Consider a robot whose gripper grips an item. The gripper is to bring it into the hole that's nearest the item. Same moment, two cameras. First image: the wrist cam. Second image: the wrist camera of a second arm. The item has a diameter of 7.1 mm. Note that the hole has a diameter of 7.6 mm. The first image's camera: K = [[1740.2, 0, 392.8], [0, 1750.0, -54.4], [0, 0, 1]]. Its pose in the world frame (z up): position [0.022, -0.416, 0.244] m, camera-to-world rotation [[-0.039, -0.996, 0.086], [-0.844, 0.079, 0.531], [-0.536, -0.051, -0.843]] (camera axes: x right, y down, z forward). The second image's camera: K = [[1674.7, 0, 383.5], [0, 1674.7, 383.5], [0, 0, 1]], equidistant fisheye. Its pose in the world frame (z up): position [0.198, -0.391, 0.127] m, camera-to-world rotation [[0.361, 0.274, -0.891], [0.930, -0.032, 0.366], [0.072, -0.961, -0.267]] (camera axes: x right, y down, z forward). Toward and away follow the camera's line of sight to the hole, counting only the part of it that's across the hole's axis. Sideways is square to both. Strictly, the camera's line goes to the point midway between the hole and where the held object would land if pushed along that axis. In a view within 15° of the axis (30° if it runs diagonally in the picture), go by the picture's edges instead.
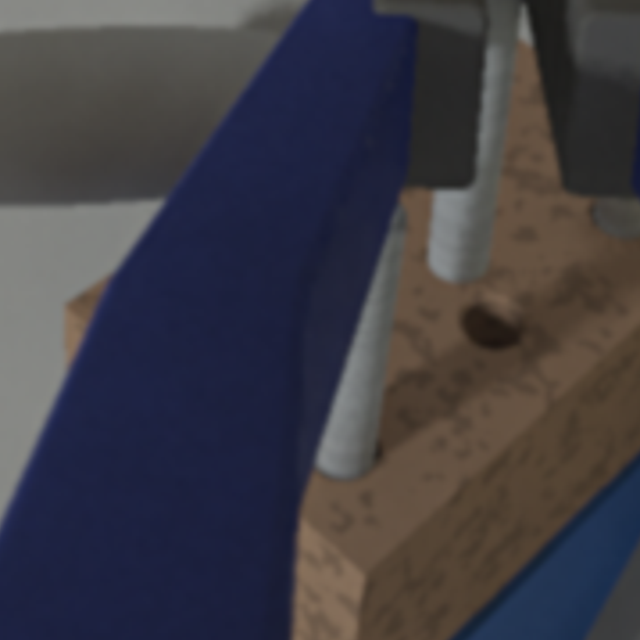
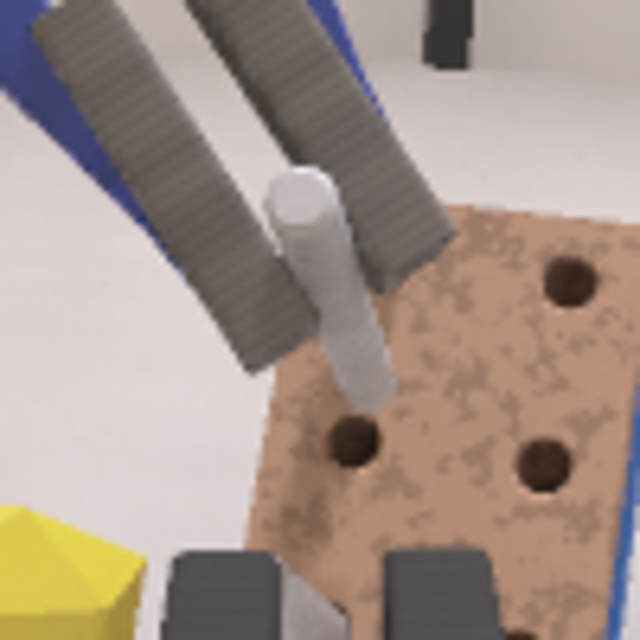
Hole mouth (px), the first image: (493, 321)
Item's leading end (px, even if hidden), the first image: (457, 264)
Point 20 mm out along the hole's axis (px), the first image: (516, 206)
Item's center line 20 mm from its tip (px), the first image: (472, 137)
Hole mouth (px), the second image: (353, 441)
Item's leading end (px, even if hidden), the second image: (370, 387)
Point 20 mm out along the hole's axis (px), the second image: (328, 403)
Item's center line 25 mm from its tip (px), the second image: (348, 330)
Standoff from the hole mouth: 11.3 mm
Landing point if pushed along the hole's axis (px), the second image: (381, 409)
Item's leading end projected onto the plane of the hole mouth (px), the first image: (446, 328)
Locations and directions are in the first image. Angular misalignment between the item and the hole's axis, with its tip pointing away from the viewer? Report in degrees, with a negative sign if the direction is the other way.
-1
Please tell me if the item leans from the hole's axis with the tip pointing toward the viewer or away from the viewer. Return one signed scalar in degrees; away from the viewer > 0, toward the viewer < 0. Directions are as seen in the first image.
-1
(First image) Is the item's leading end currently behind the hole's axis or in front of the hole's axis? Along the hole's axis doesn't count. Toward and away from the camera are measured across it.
In front
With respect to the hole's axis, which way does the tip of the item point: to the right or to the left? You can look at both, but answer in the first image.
Right
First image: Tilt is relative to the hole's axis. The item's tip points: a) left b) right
b
